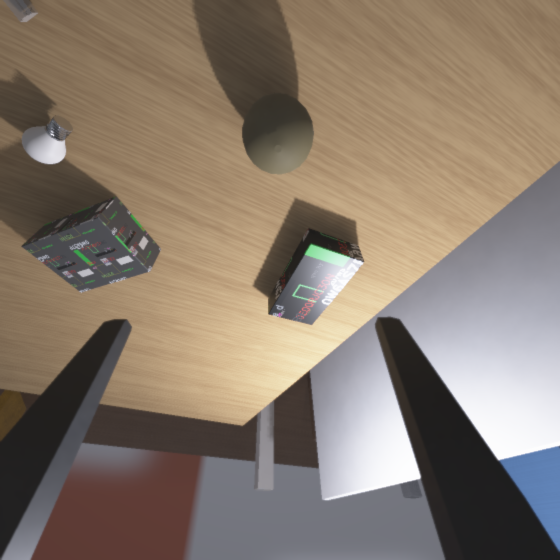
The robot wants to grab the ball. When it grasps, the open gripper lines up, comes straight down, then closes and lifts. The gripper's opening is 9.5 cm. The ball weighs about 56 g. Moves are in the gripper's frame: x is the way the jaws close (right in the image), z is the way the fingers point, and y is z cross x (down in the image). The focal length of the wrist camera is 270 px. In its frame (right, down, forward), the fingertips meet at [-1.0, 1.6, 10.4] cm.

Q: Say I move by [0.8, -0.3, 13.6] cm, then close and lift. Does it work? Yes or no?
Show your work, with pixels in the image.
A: Open fingertips: [210, 170] and [338, 169]
Their height above the table: 6.2 cm
Way in: clear.
Between the pads: nothing. They close 0.7 cm short of it.
Answer: No
